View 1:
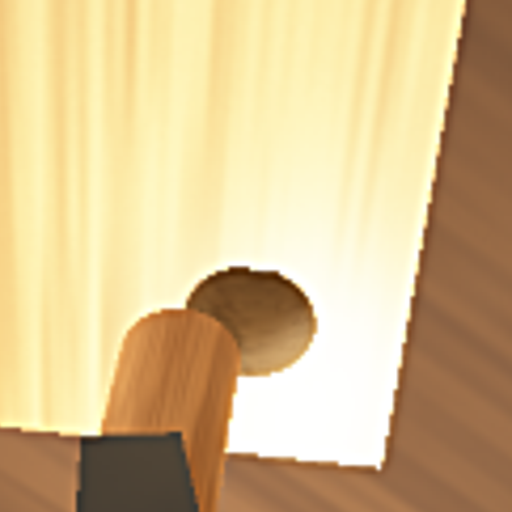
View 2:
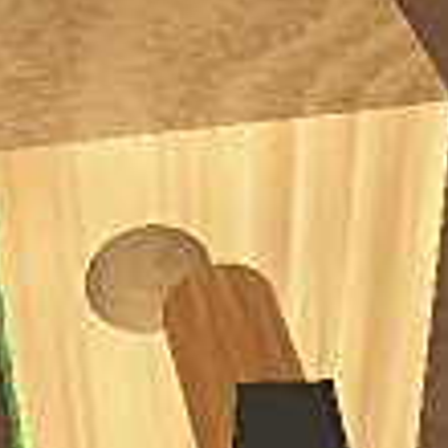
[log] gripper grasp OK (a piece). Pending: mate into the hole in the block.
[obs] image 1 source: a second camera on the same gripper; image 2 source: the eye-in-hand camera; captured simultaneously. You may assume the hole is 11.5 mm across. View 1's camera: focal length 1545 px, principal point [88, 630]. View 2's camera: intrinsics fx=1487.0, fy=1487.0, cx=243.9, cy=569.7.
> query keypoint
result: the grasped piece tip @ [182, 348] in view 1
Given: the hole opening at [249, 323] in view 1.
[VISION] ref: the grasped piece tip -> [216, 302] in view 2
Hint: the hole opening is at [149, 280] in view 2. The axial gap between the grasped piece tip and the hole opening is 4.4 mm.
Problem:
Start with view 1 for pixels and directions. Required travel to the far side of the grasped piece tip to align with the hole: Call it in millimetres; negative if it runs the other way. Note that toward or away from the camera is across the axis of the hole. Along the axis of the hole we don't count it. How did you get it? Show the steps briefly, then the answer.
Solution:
View 1: tip at [182, 348], hole at [249, 323]
View 2: tip at [216, 302], hole at [149, 280]
Let g be the gap along the axis, d the offset away from view 1's camera, and s the offset to the right in view 1
s ≈ -5.1 mm
In view 1 it looks 2.8 mm out along the axis: 0.59 g + 0.81 d + 0.03 s = 2.8
In view 2 it looks 3.3 mm out along the axis: 0.59 g - 0.78 d - 0.21 s = 3.3
Solving: g = 4.4 mm, d = 0.5 mm
Answer: -0.5
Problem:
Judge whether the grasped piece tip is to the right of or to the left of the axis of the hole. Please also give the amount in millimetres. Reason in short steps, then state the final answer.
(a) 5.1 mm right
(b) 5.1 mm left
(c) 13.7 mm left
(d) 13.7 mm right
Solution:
Tip at [182, 348], hole at [249, 323]
Gap along the axis ≈ 4.4 mm
Pushed straight in, it lands at [188, 318]
Its miss has a component of 60.4 px left
Scale that way ≈ 11.73 px/mm
Offset = 60.4 / 11.73 = 5.1 mm
Answer: b
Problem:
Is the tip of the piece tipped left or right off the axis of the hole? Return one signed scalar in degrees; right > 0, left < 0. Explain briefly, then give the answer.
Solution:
Tip at [182, 348]
10 mm back along its center line: [166, 424]
If it were straight, that would be at [166, 424]
The difference has a component of 0.0 px left
At about 12.61 px/mm, that's 0.0 / 12.61 = 0.0 mm
Its back end leans asin(0.0 / 10) = 0° that way
Answer: 0
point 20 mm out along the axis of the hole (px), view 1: [224, 478]
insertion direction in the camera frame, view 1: [0.16, -0.73, 0.67]
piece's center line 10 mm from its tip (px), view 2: [239, 374]
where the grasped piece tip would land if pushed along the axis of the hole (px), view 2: [207, 273]
